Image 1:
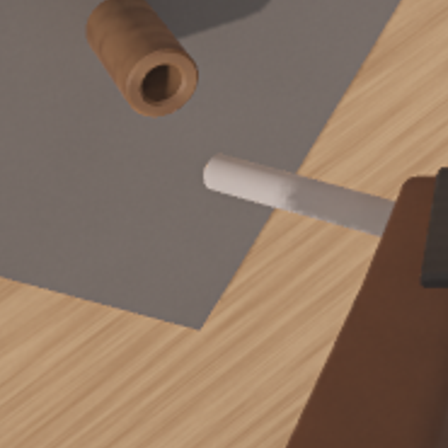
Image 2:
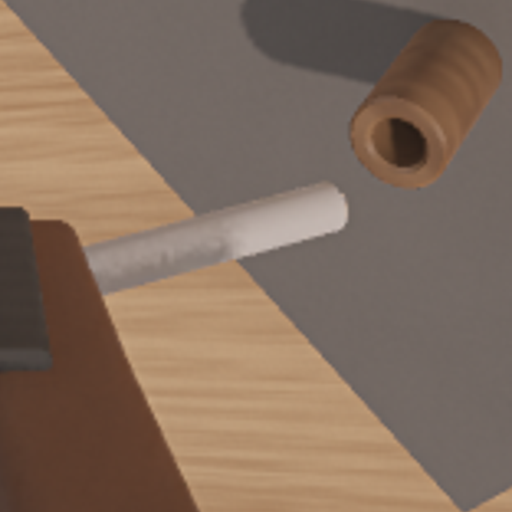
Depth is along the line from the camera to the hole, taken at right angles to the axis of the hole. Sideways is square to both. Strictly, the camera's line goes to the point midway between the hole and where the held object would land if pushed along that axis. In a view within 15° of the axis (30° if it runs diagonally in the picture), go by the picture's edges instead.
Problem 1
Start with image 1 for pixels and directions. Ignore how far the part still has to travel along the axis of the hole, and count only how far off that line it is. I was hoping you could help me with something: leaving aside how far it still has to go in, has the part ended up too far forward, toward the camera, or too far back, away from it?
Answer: back

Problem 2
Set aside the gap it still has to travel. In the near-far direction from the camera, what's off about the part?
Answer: It's too far from the camera.

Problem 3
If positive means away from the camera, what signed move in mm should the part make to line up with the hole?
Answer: -2.8 mm

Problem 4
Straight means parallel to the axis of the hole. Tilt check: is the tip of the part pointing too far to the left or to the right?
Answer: left
